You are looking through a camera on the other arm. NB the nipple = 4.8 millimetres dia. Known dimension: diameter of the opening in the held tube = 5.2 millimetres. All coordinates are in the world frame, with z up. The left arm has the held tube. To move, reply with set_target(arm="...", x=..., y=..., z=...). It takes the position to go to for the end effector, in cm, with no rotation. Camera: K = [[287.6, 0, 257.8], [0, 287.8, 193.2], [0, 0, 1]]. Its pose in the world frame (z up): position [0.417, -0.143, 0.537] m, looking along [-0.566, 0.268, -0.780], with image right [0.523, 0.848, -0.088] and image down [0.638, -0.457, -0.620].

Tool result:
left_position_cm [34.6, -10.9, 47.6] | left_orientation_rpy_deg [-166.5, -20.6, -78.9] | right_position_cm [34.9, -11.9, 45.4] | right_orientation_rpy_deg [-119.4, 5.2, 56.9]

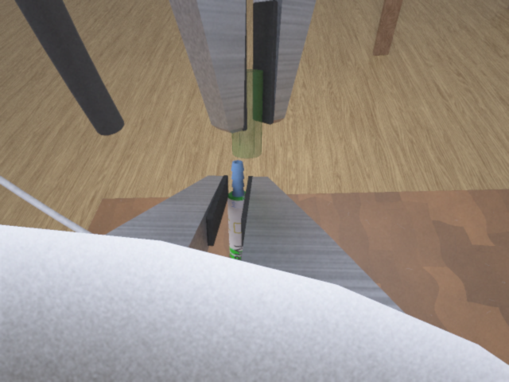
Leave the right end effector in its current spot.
set_target(arm="right", x=34.9, y=-11.9, z=45.4)
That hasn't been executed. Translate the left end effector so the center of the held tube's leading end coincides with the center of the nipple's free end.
set_target(arm="left", x=34.5, y=-11.3, z=47.4)
